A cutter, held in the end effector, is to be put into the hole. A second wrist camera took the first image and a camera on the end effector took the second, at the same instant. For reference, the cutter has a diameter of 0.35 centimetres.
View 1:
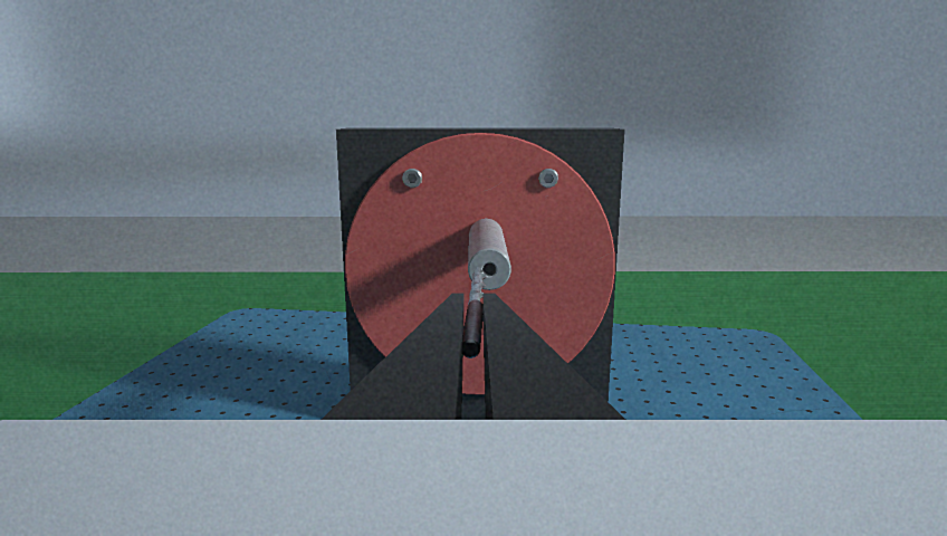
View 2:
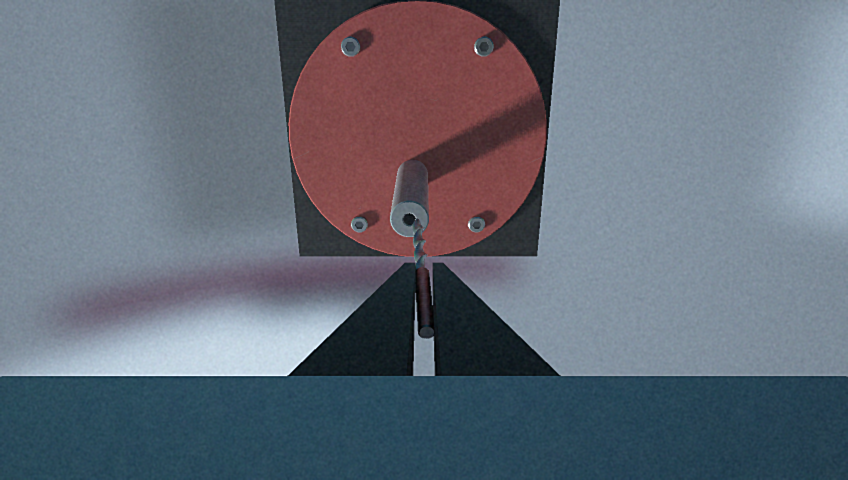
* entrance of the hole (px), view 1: [489, 269]
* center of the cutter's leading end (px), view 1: [479, 273]
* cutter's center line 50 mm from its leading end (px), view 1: [472, 336]
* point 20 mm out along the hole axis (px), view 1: [491, 290]
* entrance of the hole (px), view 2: [409, 219]
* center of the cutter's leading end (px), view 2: [418, 223]
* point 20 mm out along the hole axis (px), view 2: [407, 246]
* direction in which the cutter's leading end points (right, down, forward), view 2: [-0.04, -0.41, 0.91]
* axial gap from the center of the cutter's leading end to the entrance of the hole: 3.4 mm
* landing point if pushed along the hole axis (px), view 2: [418, 219]
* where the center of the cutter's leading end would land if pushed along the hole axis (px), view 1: [479, 269]
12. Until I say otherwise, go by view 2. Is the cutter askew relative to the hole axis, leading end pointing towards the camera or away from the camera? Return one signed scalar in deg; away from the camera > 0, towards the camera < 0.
-1
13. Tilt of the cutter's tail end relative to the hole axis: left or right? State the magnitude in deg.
right, 2°
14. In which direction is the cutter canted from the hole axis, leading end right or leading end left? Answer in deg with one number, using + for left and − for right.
2
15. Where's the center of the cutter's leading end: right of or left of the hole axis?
right
